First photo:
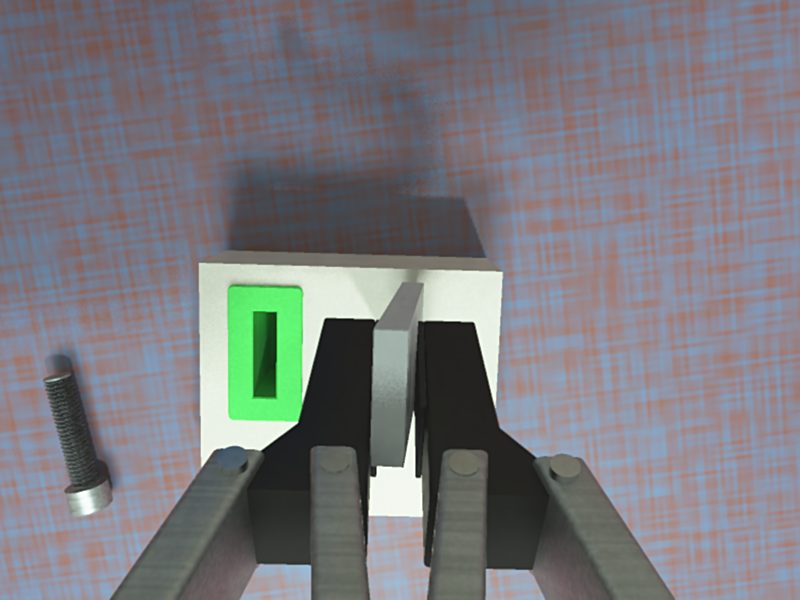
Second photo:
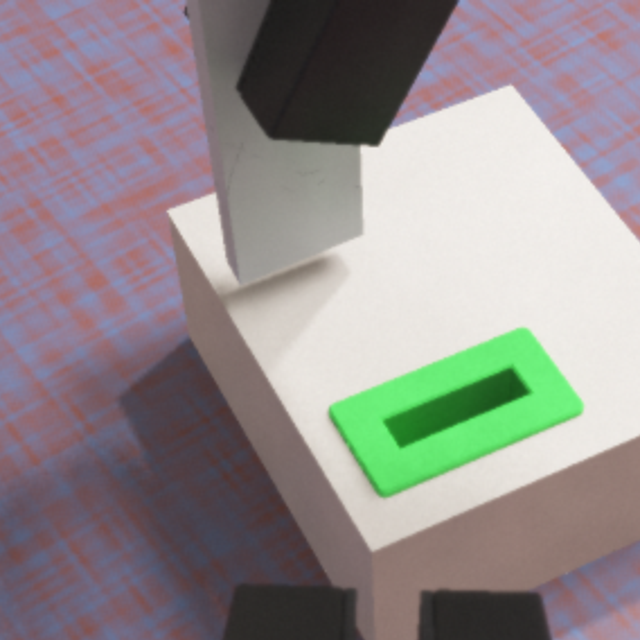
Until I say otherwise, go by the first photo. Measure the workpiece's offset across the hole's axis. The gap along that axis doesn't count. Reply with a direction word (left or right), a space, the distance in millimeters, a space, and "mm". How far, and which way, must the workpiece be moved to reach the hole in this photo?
left 37 mm
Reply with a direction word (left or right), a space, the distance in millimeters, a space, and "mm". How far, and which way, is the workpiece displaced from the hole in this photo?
right 37 mm
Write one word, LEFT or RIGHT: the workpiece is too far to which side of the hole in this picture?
RIGHT
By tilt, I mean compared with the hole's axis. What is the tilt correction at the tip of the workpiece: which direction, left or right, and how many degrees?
Left, 4°
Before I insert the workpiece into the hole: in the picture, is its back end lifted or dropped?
Lifted
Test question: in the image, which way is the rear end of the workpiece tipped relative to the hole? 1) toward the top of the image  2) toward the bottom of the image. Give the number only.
1
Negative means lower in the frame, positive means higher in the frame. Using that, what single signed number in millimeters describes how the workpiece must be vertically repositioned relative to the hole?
-8 mm
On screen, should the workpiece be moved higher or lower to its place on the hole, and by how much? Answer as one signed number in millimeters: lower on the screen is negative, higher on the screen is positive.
-8 mm
